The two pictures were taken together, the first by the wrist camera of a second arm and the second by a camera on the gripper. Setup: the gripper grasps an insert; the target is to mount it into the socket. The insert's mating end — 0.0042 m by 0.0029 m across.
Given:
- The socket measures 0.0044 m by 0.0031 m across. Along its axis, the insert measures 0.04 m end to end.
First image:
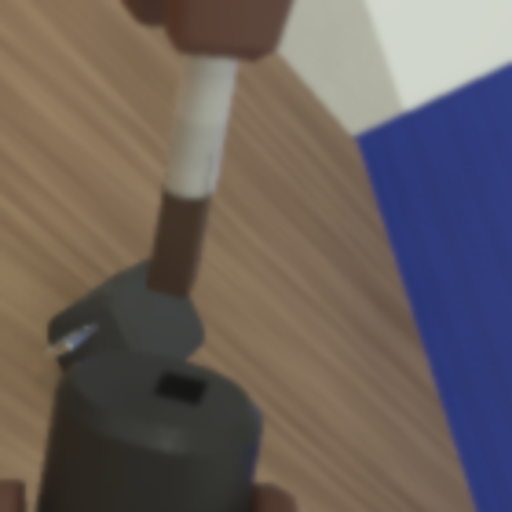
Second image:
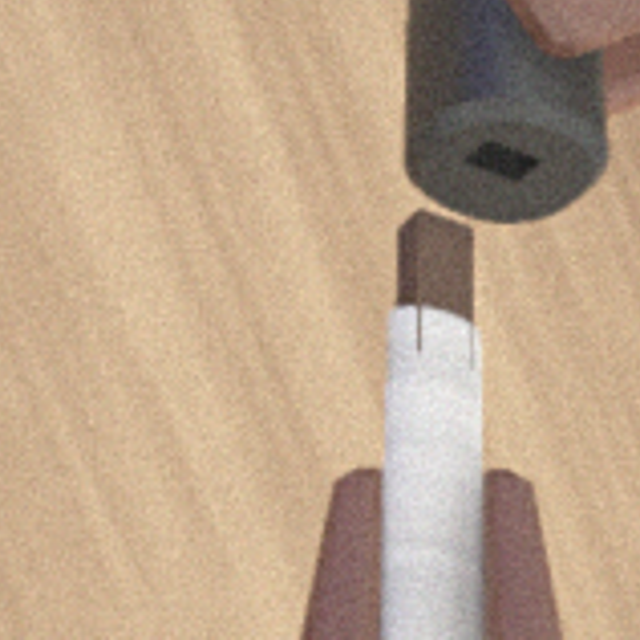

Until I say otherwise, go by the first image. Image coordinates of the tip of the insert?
(171, 285)

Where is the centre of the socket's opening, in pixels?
(180, 387)

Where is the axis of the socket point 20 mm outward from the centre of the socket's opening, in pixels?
(232, 89)

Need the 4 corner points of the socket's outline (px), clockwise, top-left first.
(163, 370), (209, 381), (198, 406), (151, 394)

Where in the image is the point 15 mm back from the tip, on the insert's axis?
(208, 69)

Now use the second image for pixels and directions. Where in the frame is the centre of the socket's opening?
(502, 161)

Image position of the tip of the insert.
(435, 227)

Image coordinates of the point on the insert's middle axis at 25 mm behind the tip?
(432, 620)

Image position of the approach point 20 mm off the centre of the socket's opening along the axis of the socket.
(508, 447)

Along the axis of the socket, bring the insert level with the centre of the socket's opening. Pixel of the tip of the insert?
(436, 159)

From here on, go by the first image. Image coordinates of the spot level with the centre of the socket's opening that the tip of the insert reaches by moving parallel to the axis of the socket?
(158, 359)

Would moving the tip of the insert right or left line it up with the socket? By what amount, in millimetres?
Right, 1.8 mm

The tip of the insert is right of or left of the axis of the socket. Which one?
Left

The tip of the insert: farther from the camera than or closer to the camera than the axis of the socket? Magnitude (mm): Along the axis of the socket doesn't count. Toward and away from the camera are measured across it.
Farther, 4.1 mm

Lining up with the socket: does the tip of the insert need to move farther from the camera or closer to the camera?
Closer

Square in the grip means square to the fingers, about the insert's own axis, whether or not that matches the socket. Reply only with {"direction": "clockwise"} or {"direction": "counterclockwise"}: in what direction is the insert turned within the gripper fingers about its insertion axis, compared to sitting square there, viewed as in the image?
{"direction": "clockwise"}

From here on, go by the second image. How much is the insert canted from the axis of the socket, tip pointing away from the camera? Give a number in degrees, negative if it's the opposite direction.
0
